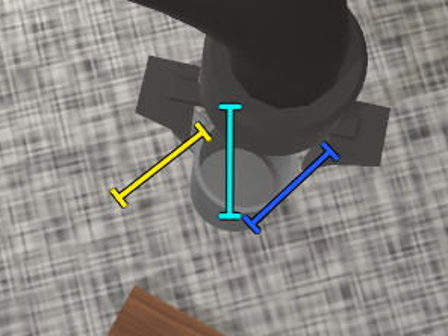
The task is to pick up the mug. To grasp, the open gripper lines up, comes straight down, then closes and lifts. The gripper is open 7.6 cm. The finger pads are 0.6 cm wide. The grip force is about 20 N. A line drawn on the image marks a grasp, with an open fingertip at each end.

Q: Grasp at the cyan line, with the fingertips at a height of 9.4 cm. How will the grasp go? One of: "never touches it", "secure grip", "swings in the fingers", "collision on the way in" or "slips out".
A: secure grip
